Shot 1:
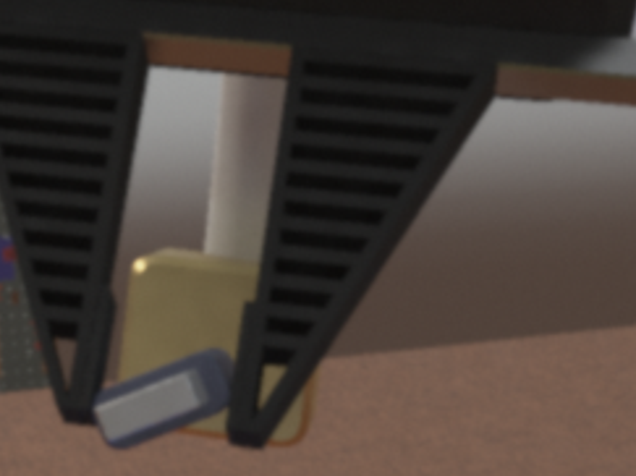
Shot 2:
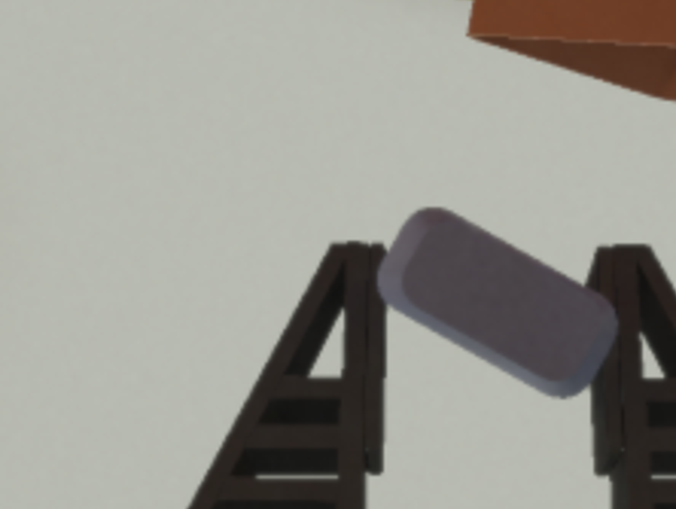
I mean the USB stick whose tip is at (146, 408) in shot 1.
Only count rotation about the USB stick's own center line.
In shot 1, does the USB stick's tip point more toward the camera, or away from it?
toward
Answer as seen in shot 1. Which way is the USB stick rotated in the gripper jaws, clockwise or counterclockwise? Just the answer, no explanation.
counterclockwise
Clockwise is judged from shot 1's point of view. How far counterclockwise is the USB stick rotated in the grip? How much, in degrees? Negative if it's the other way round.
29
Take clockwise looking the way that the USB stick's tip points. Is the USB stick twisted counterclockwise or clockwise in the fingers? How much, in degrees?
clockwise, 29 degrees
